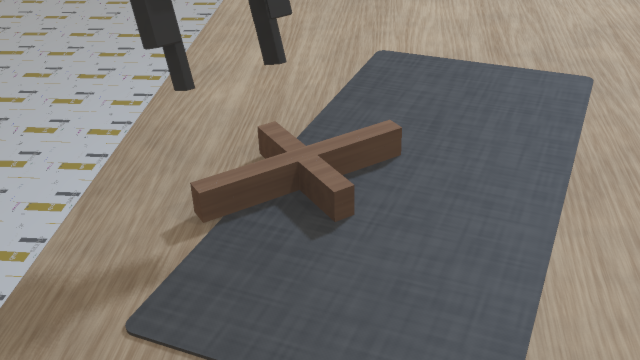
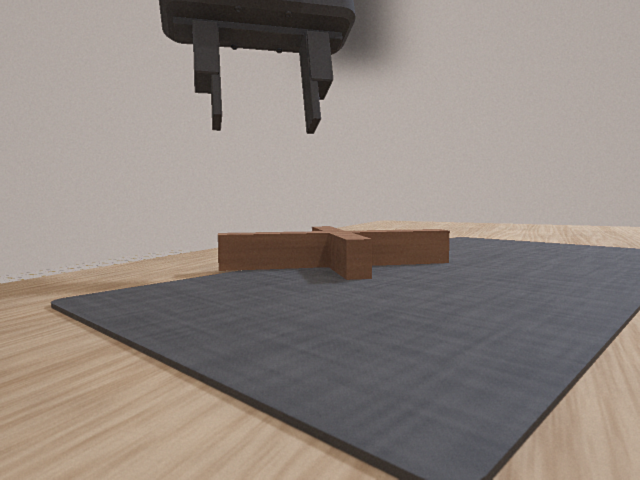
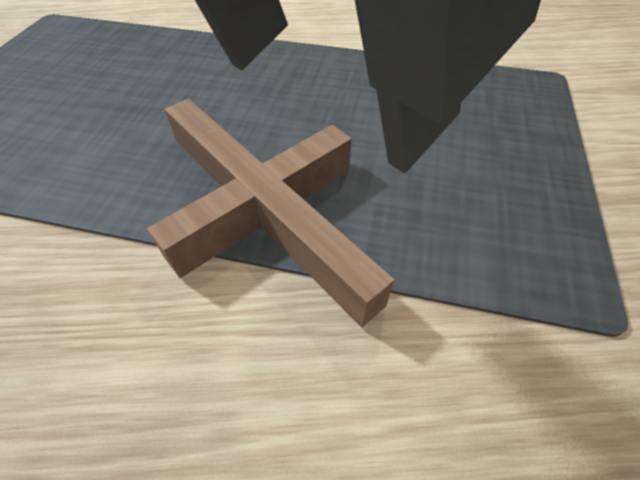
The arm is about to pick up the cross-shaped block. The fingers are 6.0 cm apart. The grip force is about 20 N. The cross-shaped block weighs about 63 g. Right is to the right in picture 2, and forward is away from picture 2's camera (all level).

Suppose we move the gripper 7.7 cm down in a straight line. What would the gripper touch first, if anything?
The cross-shaped block
